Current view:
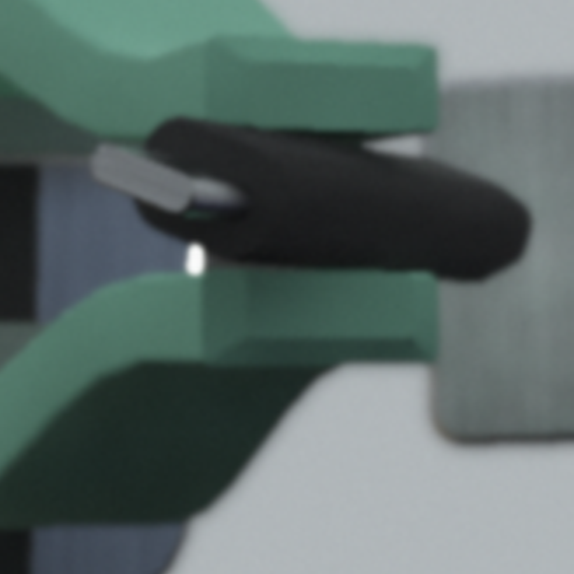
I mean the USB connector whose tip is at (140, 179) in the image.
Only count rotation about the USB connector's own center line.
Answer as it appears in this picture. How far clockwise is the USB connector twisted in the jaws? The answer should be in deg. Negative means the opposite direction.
+19
